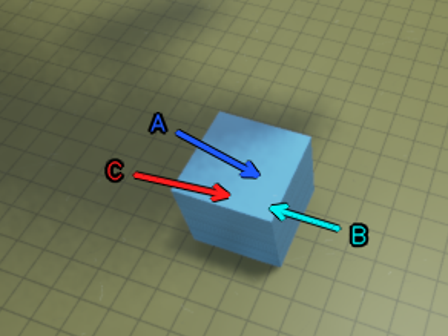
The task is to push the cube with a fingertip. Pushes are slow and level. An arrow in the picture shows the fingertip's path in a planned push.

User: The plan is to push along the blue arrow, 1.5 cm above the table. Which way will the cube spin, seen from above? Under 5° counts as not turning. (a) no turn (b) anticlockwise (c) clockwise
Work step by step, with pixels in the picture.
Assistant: The push goes from [178, 132] to [256, 174].
In the picture, it goes mostly right.
The center of mass is at [250, 190]. Projected to the push's height, it's at [252, 199].
The push's line passes above the center of mass.
Pushing right, above the center of mass, turns it clockwise.
Answer: c
